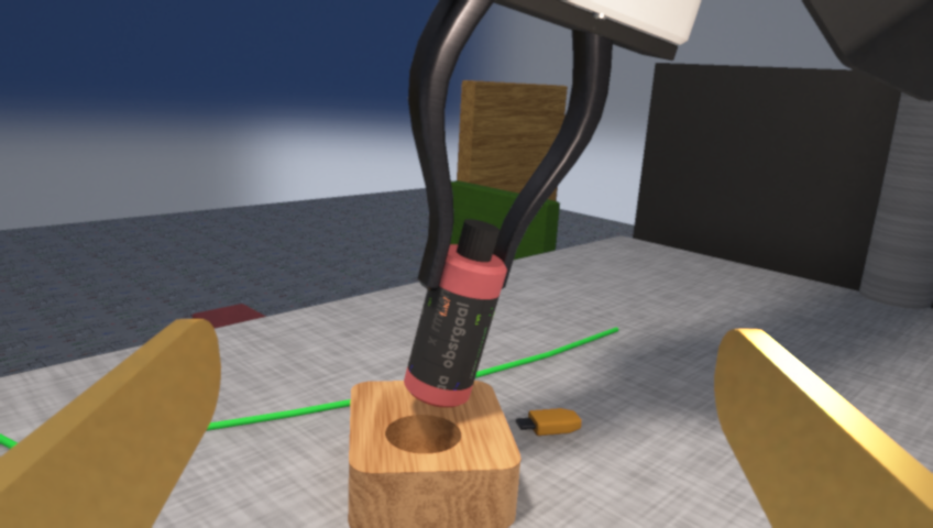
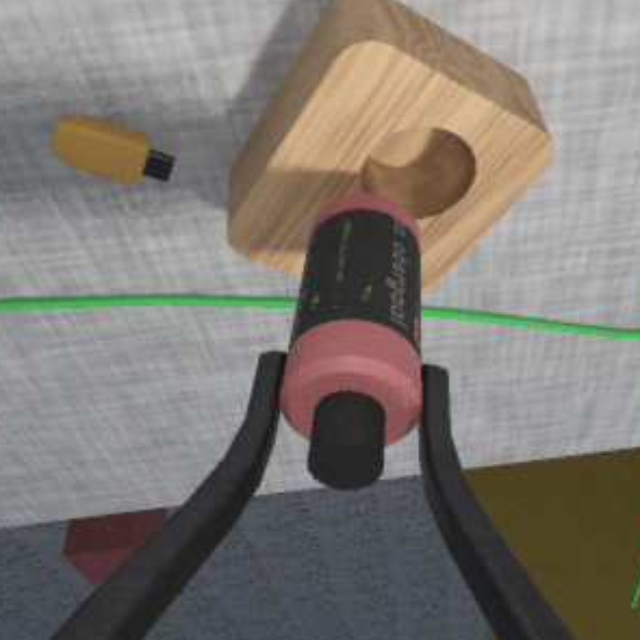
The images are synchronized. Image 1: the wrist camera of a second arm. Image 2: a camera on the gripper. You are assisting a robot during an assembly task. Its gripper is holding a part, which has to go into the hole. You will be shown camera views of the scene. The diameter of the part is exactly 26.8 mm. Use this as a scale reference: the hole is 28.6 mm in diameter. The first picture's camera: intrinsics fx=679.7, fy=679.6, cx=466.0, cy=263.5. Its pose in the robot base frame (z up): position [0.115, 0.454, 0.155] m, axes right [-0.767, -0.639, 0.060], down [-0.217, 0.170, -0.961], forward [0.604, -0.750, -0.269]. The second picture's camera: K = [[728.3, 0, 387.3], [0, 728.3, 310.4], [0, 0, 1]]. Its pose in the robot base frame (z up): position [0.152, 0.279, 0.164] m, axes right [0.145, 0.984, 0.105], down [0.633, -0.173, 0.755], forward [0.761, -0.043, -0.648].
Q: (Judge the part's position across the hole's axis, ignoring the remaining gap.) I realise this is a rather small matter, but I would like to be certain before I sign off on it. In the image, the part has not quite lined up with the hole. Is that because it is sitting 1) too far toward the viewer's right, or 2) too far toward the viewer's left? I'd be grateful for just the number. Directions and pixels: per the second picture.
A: 2
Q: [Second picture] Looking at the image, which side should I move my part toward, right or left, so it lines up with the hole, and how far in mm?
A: Right, 15 mm
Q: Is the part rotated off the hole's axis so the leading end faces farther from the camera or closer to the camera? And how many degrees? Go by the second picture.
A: 9 deg farther
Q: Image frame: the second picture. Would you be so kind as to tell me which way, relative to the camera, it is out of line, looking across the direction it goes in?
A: Away from the camera
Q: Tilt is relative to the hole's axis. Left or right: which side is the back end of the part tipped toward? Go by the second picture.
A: Left
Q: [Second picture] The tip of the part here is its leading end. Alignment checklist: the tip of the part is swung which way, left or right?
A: right
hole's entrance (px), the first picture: (423, 433)
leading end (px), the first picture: (435, 392)
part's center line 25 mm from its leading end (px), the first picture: (451, 335)
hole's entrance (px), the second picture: (418, 175)
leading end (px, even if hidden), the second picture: (365, 235)
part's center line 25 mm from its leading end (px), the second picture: (360, 300)
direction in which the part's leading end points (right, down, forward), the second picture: [0.03, -0.65, 0.76]
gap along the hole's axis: 9 mm
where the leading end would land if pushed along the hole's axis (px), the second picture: (363, 212)
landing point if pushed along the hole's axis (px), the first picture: (434, 411)
